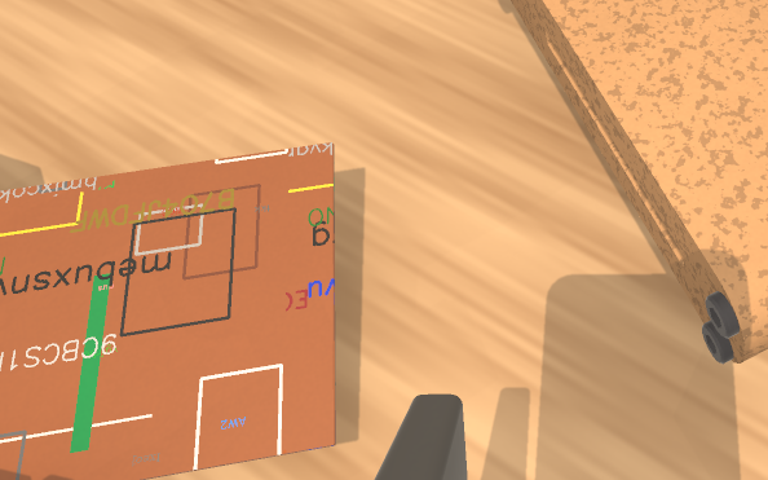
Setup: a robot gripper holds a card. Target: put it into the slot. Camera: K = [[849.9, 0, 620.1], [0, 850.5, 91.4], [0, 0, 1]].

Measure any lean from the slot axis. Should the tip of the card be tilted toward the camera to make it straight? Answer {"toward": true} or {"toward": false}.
{"toward": false}
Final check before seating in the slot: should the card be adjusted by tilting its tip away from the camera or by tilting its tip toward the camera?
It should be adjusted by tilting its tip 9.3° away from the camera.
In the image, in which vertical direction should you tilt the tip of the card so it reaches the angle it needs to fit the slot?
Up
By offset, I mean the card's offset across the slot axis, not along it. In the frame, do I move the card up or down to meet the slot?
up
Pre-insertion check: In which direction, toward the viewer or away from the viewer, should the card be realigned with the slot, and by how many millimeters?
Toward the viewer, 5 mm
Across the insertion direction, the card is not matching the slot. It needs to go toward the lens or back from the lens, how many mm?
Toward the lens, 5 mm.
